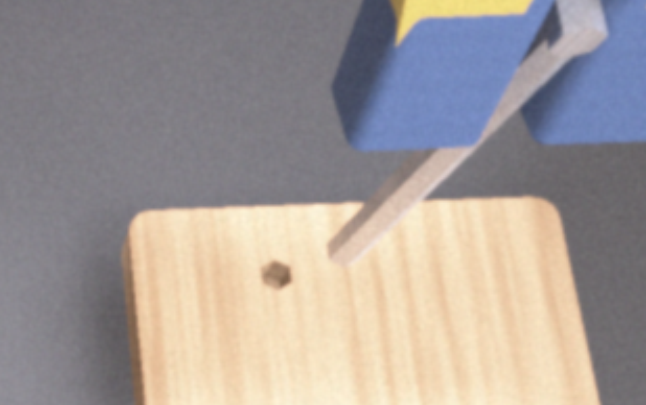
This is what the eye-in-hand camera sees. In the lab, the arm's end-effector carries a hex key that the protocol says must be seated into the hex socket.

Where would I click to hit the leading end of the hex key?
[341, 252]
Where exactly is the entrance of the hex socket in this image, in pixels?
[276, 274]
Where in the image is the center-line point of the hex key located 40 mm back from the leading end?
[558, 35]
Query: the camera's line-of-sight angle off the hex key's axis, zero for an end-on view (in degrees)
34°
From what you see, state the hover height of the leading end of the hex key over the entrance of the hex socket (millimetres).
15 mm
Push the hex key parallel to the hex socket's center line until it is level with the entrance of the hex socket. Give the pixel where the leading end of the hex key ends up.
[301, 305]
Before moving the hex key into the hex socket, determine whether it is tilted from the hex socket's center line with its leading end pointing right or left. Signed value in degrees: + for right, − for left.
-5
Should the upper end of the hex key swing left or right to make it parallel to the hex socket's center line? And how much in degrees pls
Left, 5°
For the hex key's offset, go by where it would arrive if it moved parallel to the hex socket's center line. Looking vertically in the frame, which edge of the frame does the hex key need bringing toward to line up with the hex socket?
The top edge
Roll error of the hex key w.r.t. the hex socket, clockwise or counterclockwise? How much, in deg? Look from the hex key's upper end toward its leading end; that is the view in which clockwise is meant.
0°
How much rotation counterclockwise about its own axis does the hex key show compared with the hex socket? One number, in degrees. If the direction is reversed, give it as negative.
0
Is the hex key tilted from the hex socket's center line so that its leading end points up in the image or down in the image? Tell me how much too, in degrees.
Up, 1°
